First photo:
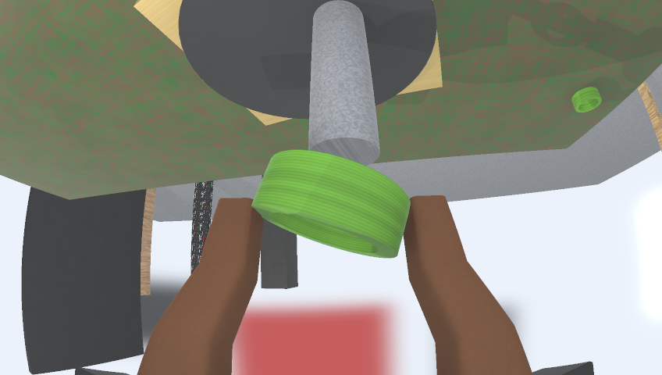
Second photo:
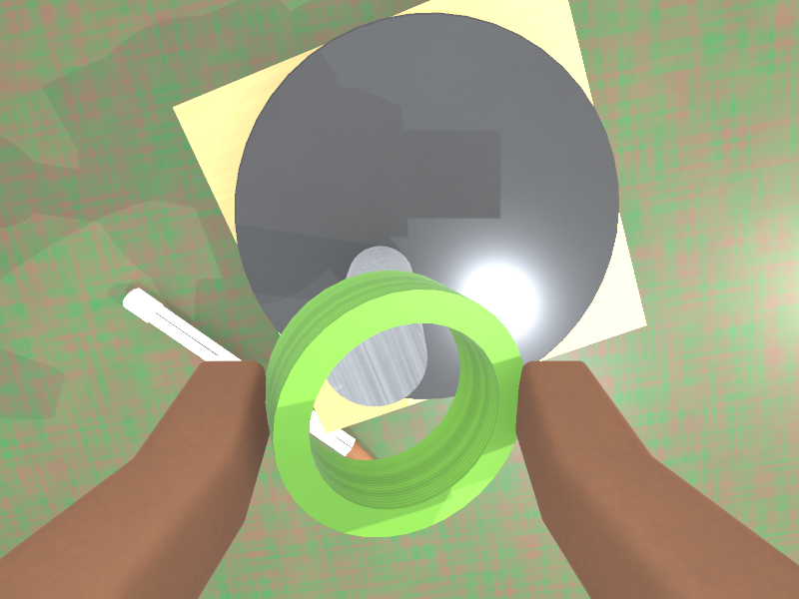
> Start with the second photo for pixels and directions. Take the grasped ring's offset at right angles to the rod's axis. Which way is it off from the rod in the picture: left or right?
Right

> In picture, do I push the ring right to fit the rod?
No

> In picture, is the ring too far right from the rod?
Yes

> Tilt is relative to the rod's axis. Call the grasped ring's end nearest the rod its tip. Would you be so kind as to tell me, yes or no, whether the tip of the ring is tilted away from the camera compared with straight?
Yes

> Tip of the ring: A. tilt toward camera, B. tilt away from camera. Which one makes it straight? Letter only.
A

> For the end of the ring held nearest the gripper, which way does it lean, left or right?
right

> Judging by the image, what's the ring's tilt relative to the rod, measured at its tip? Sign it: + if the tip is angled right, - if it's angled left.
-18.8°
